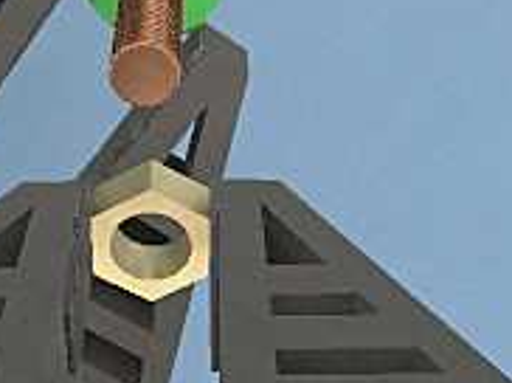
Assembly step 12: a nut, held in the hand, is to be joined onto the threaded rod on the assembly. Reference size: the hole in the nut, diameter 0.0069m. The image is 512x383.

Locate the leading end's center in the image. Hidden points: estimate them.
(152, 213)

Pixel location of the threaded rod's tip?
(144, 76)

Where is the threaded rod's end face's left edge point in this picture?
(108, 73)

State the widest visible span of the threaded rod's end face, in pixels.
71 px

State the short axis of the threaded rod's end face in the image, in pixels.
65 px

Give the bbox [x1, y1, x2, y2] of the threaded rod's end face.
[108, 43, 179, 107]

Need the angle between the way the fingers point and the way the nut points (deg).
0 degrees

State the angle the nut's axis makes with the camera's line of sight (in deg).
33 degrees

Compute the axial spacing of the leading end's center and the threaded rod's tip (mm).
1.2 mm

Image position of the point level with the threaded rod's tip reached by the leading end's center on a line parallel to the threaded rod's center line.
(153, 206)

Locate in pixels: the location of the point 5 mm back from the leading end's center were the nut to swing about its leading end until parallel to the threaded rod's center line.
(150, 246)

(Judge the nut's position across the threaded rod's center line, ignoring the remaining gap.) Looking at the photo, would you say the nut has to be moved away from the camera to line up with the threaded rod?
No

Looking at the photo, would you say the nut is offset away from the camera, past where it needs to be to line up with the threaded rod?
Yes

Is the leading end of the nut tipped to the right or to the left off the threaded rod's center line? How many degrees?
0 degrees
